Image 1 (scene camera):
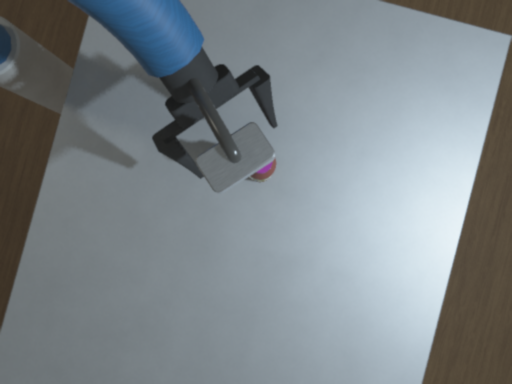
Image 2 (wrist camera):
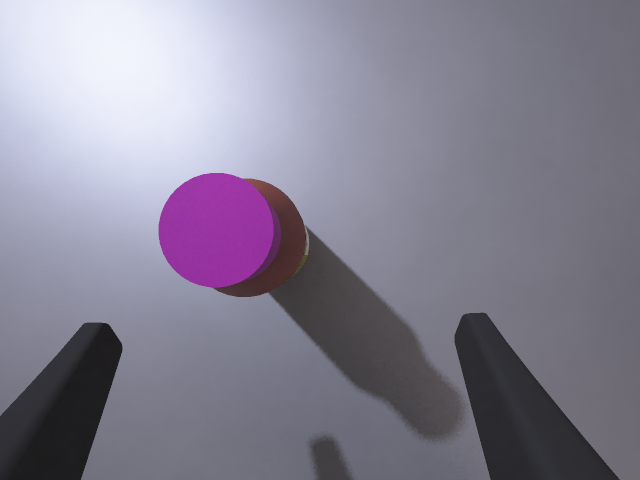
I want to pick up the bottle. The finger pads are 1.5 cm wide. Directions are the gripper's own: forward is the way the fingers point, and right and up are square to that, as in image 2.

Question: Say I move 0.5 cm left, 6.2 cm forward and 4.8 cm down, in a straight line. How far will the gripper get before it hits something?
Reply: All the way

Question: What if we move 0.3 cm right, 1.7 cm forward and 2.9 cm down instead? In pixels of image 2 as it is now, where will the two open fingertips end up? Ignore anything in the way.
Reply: [170, 338] and [436, 332]

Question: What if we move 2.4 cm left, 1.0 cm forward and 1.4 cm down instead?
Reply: [70, 334] and [370, 327]

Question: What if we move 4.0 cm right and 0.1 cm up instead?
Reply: [251, 330] and [594, 321]
